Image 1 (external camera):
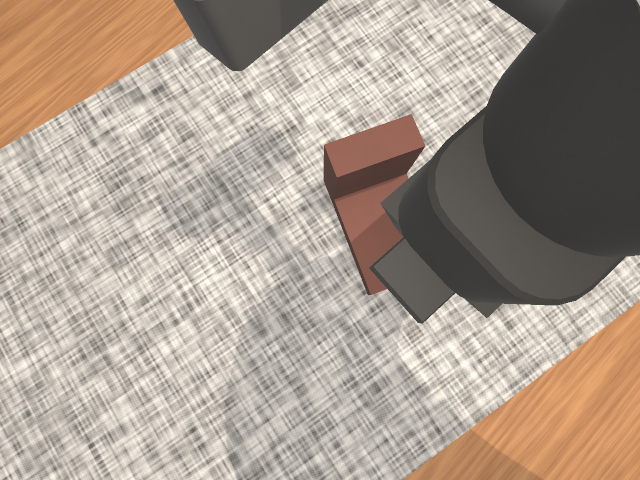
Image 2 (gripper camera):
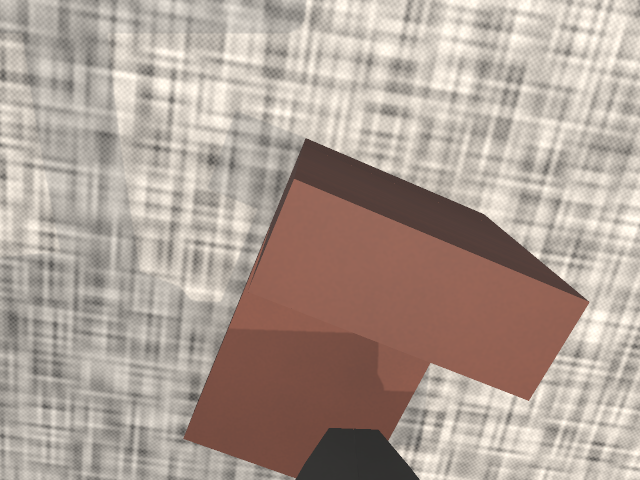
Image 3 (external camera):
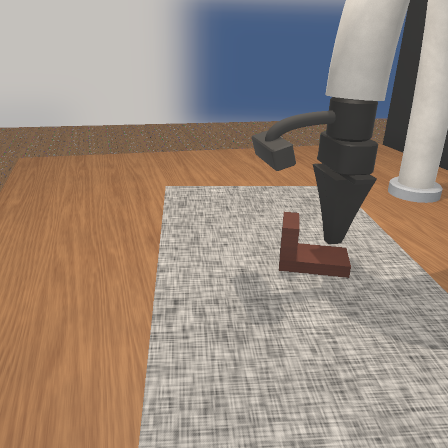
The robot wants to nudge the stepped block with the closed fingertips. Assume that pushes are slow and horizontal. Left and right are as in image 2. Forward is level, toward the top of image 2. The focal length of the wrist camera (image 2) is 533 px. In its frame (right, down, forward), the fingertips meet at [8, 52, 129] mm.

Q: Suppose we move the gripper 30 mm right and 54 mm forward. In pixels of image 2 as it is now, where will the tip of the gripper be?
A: [494, 241]

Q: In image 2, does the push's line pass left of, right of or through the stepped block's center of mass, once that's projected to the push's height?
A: Right of it

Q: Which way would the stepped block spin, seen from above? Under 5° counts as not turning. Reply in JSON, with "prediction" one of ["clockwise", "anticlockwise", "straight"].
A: {"prediction": "anticlockwise"}
